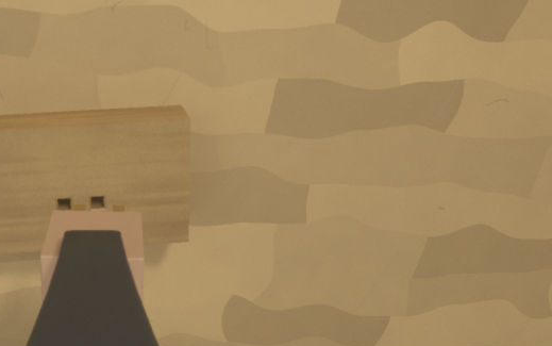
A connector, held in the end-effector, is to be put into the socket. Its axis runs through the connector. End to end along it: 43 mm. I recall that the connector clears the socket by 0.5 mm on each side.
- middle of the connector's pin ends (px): (99, 210)
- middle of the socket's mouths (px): (80, 204)
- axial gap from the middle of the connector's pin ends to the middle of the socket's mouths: 27 mm
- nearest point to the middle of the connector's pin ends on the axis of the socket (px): (83, 243)
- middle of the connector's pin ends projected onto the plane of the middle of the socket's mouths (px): (94, 174)

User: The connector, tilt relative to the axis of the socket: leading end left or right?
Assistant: right

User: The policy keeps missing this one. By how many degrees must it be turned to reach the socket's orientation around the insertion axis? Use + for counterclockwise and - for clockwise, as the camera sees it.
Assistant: 2.4°

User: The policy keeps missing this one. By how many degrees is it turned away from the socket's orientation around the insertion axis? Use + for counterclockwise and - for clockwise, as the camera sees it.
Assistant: -2.4°

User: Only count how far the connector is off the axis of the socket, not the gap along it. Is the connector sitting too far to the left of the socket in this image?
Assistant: No

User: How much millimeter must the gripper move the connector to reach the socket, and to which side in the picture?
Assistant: 6 mm to the left

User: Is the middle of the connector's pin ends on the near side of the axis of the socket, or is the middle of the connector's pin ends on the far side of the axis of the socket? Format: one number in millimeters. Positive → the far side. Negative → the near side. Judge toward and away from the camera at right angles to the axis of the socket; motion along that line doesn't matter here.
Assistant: -11

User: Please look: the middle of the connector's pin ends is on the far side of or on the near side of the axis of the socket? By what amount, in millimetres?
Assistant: near side, 11 mm
